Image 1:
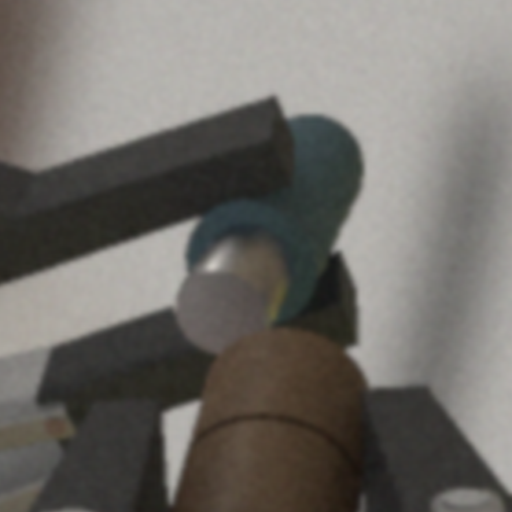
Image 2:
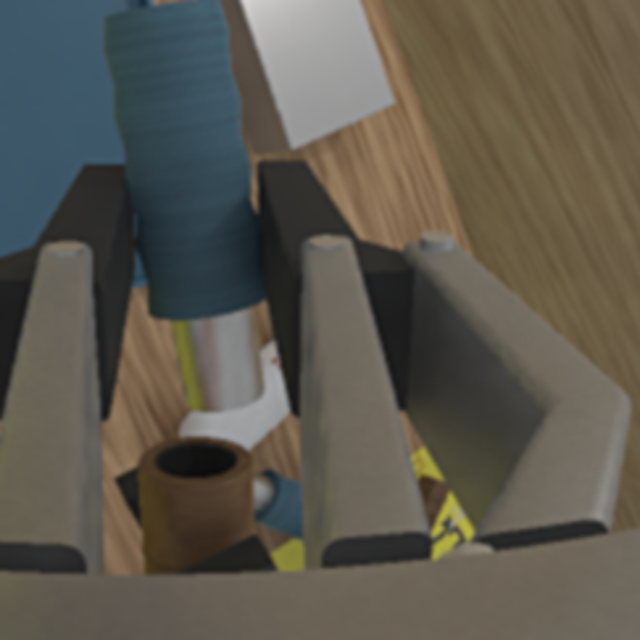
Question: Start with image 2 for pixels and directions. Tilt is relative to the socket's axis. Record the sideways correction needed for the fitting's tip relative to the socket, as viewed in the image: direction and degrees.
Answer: Left, 8°
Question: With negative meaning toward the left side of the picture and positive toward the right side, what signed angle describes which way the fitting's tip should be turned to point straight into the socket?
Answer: -8°
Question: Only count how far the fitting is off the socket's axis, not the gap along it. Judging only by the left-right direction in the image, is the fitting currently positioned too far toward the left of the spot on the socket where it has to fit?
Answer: No
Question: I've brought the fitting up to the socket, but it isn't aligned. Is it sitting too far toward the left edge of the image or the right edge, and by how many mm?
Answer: The right edge, 6 mm
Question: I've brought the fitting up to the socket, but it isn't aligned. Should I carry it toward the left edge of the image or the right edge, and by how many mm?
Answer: The left edge, 6 mm
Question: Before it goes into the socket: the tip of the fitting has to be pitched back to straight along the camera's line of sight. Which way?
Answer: Away from the lens
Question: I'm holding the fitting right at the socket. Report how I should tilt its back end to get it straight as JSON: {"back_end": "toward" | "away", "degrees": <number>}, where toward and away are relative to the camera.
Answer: {"back_end": "toward", "degrees": 3}
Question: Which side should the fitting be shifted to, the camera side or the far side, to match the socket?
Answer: The far side, 12 mm.
